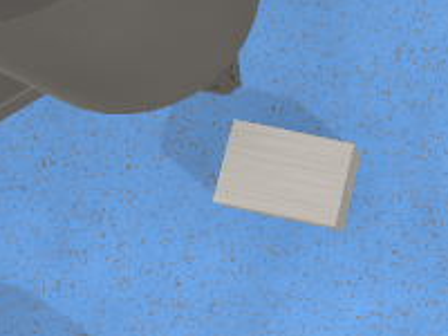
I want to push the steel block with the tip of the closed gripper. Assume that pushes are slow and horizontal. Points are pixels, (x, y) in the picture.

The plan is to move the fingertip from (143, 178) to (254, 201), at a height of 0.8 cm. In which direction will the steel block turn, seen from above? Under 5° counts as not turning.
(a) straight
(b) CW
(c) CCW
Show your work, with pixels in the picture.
In the picture, it goes mostly right.
The center of mass is at (290, 177).
The push's line passes below the center of mass.
Pushing right, below the center of mass, turns it counterclockwise.
Answer: c
